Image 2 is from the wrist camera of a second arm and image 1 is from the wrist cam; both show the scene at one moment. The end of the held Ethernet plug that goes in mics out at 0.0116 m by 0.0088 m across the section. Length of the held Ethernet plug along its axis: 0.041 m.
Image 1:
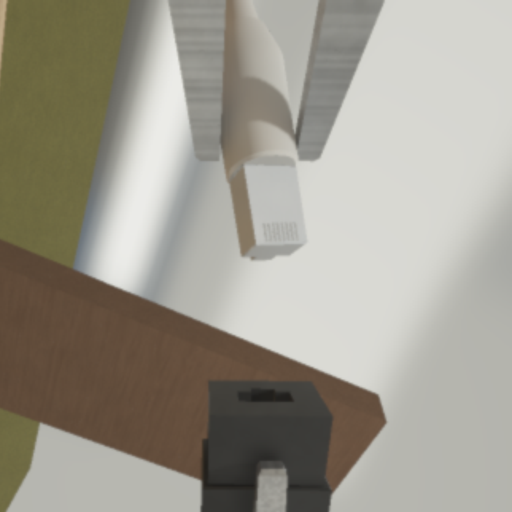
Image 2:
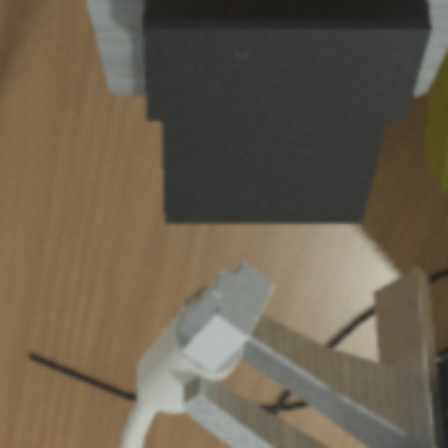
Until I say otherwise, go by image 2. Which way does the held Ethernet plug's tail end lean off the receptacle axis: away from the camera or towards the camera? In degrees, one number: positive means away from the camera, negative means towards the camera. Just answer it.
9

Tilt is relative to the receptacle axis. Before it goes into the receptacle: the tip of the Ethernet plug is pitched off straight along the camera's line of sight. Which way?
Toward the lens

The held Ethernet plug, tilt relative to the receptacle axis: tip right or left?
Right

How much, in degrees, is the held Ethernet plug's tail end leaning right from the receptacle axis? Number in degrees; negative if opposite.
-23

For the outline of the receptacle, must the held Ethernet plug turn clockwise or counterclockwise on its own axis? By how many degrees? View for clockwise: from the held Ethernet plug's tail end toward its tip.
24 degrees clockwise

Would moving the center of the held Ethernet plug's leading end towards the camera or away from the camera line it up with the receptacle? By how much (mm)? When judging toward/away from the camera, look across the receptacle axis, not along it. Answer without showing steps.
0 mm

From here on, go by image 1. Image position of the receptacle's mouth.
(265, 396)

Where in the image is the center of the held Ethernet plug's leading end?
(274, 250)

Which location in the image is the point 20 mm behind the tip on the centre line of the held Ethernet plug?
(258, 147)

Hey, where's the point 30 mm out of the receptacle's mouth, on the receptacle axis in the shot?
(274, 252)

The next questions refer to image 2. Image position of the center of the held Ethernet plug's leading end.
(246, 299)

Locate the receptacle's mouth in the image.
(260, 145)

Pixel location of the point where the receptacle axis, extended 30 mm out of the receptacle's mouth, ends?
(245, 298)

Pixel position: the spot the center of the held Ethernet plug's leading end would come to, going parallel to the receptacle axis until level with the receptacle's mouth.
(262, 144)

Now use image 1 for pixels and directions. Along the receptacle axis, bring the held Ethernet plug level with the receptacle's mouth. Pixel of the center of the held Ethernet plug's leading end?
(264, 396)
